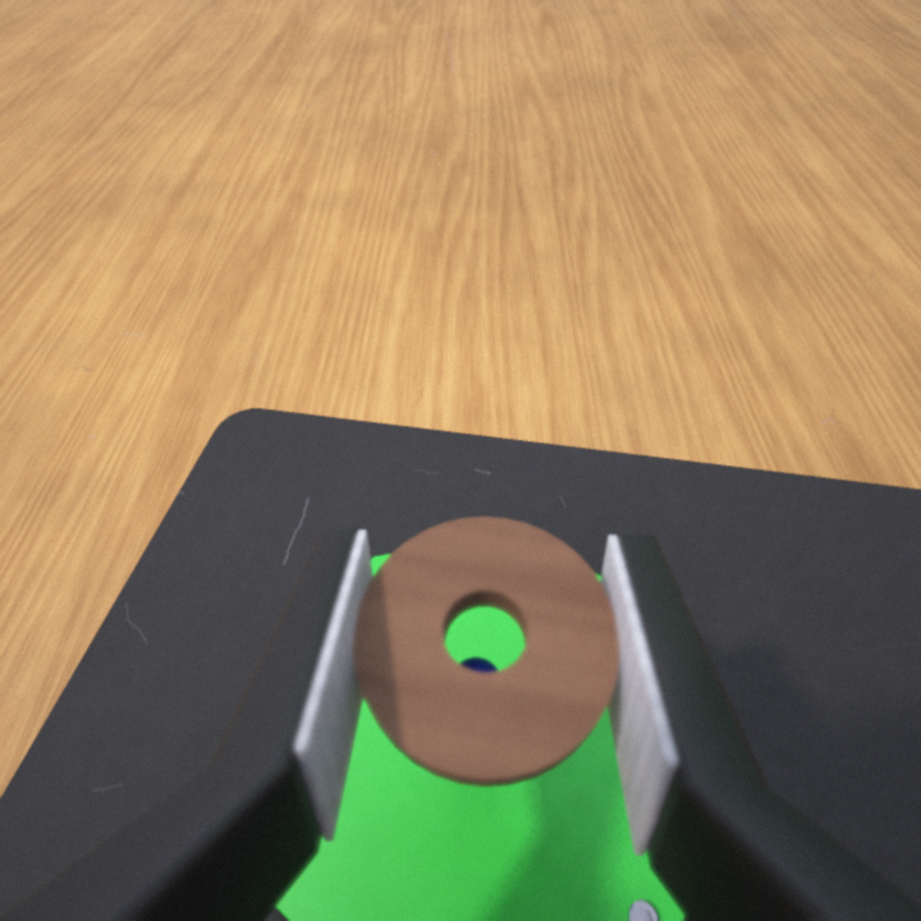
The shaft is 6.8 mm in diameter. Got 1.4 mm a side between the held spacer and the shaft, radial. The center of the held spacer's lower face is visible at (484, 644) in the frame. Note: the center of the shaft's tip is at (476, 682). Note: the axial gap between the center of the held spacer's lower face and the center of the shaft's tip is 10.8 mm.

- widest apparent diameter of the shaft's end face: 53 px
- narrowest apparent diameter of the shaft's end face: 51 px
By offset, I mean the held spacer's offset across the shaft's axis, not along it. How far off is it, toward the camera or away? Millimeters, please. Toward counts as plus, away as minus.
-1.3 mm
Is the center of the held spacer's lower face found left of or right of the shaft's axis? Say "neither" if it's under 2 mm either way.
neither
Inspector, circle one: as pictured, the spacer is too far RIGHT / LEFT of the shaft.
Right
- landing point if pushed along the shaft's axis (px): (484, 673)
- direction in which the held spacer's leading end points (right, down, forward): [0.03, 0.61, 0.79]
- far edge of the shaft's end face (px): (476, 656)
